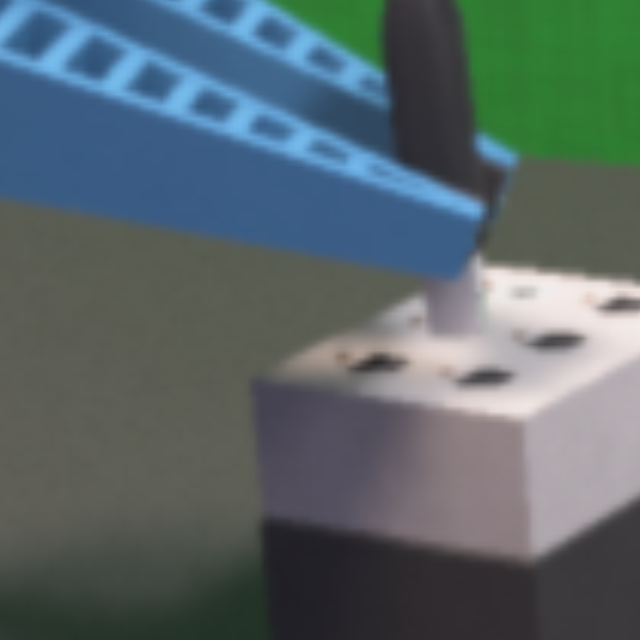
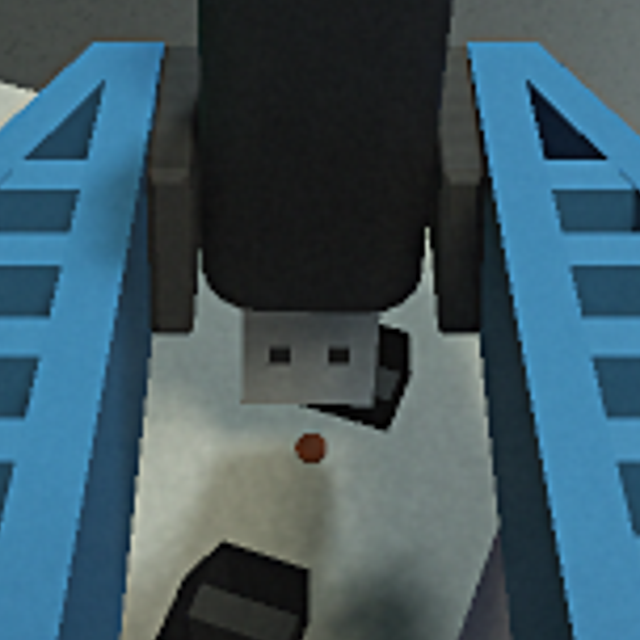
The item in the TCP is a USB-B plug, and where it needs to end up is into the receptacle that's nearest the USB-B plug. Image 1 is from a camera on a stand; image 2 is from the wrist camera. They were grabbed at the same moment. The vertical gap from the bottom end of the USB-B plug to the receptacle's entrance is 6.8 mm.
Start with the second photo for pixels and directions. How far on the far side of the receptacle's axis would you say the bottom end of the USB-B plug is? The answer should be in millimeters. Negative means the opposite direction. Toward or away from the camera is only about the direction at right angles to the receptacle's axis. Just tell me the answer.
-3.4

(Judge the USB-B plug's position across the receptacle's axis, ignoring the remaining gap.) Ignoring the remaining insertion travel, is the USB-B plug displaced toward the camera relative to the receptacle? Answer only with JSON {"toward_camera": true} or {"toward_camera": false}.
{"toward_camera": true}

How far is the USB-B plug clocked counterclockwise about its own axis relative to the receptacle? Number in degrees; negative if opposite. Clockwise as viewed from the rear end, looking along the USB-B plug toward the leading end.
+21.4

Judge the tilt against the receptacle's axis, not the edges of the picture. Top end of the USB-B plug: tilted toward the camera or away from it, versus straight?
Toward

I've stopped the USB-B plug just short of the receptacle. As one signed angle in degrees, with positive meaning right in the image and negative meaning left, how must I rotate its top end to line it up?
-4.9°

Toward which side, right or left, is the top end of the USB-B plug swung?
right
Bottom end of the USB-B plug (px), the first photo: (460, 327)
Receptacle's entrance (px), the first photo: (485, 378)
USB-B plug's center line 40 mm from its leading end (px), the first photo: (425, 54)
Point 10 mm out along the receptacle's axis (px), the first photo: (480, 310)
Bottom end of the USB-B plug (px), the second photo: (306, 354)
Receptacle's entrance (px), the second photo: (348, 366)
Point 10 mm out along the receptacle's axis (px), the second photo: (340, 275)
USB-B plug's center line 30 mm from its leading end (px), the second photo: (322, 43)
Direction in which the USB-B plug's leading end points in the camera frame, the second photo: [-0.03, 0.71, 0.71]
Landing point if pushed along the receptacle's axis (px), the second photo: (313, 414)
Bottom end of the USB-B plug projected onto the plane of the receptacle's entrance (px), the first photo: (464, 373)
